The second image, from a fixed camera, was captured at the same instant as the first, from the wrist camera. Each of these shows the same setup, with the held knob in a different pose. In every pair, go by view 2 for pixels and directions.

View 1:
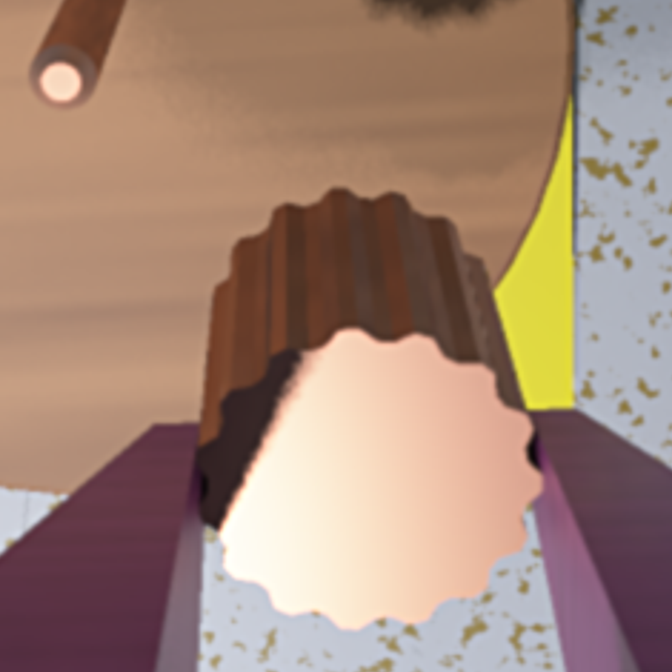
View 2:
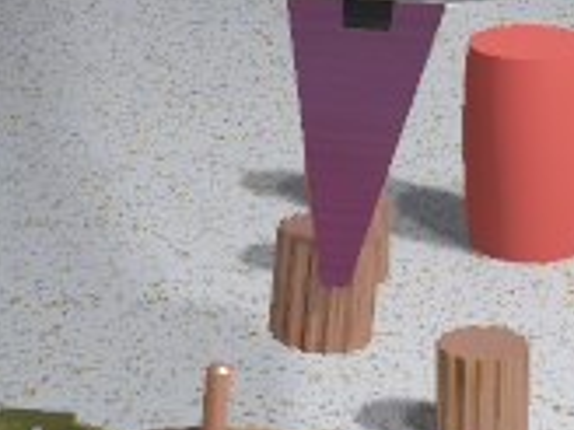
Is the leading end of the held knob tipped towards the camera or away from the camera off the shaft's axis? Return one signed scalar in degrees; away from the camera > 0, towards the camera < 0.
0
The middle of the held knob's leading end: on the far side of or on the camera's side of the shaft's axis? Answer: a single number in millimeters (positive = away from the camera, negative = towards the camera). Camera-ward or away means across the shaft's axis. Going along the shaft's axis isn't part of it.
20.5
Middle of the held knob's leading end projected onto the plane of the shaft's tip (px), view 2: (319, 334)
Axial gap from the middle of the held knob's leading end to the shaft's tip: 0.2 mm

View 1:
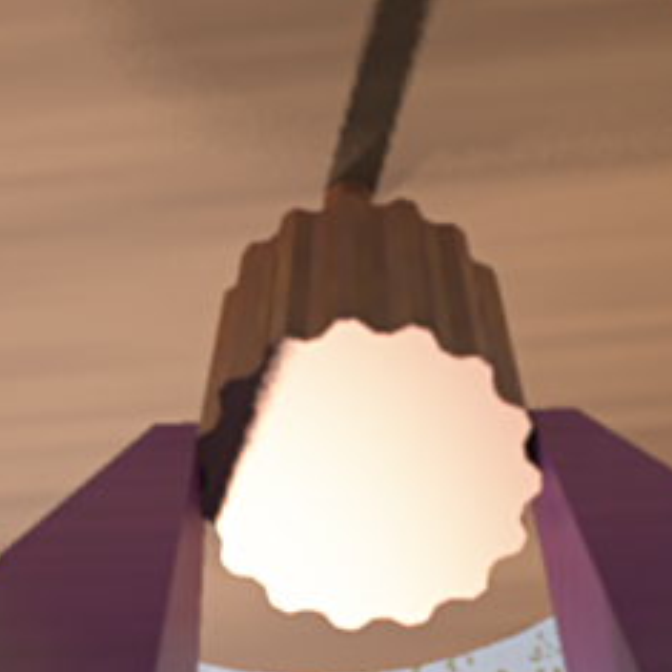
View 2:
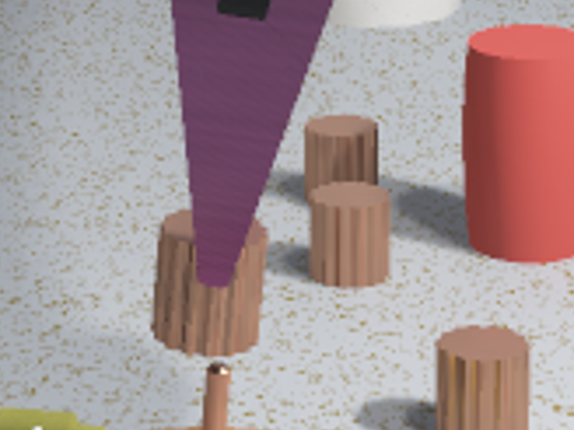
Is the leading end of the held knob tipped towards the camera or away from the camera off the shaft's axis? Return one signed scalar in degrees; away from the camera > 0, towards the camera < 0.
2
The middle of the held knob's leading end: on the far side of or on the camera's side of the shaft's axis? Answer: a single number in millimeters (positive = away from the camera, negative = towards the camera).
0.2
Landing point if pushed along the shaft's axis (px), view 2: (202, 362)
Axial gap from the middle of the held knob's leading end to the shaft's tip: 6.1 mm

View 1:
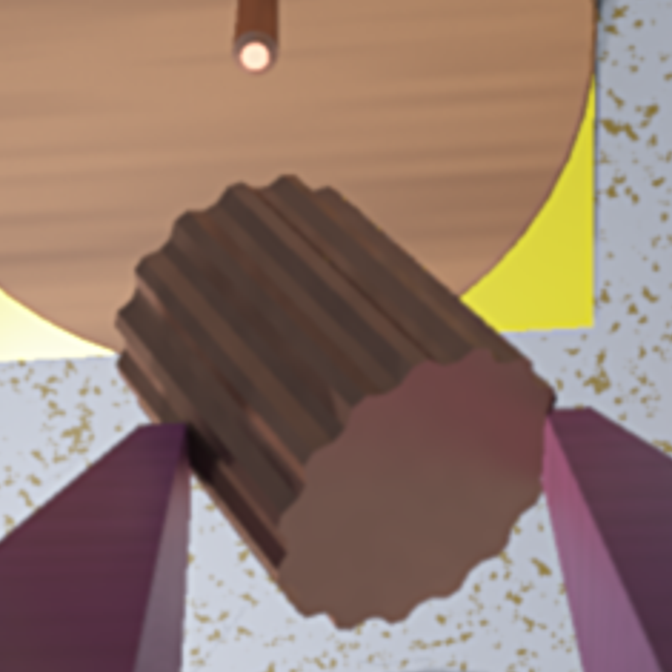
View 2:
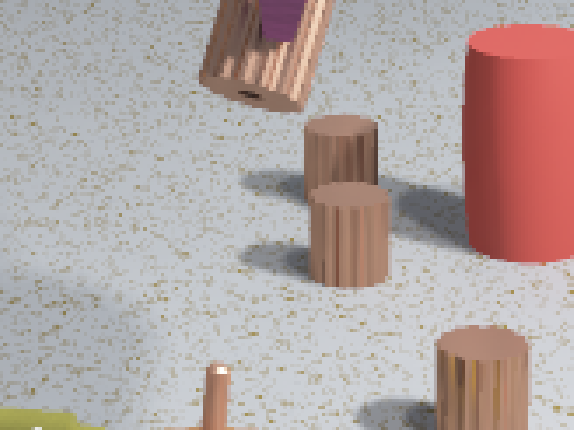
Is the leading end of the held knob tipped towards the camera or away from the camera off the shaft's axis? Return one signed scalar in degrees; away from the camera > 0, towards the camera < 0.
-30
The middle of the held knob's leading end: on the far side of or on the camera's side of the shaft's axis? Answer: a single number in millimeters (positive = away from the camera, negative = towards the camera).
0.2
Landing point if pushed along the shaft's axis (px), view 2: (227, 364)
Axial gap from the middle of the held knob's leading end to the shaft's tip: 57.3 mm

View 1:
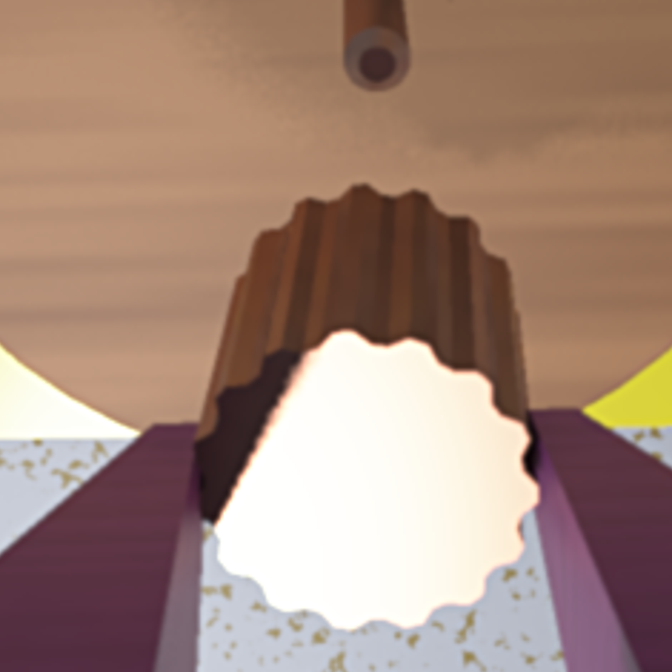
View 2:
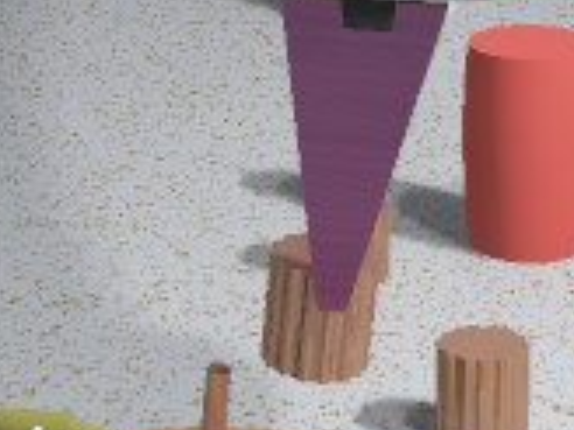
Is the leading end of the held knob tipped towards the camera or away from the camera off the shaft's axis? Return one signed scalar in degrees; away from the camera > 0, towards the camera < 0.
3
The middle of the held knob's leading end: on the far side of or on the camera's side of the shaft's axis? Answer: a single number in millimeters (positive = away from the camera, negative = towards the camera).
-0.5
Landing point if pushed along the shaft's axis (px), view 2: (312, 374)
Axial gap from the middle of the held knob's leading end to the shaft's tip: 3.3 mm

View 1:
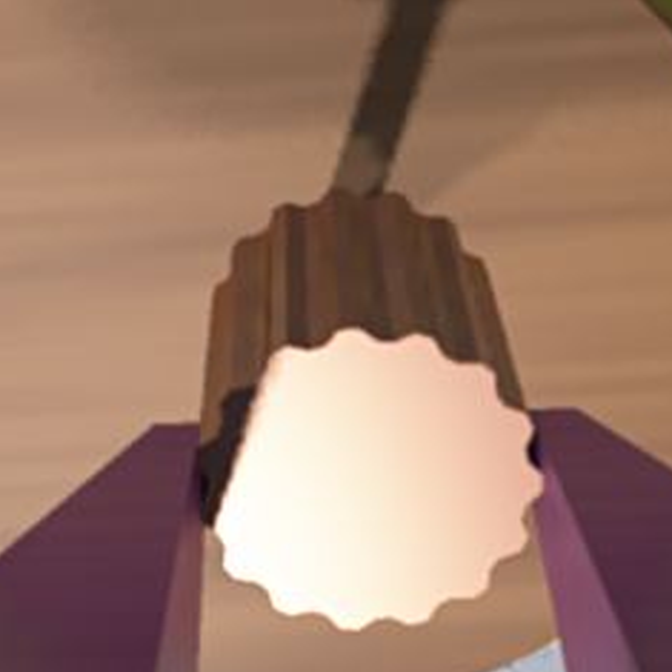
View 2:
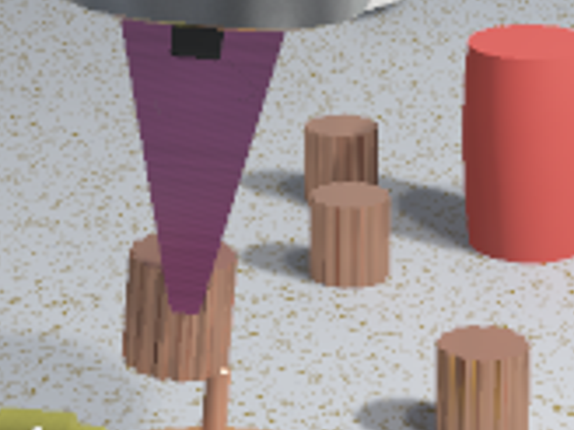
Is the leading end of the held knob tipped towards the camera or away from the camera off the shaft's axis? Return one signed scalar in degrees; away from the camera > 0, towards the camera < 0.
2
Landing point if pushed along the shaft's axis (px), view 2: (175, 360)
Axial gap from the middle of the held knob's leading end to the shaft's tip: 0.4 mm
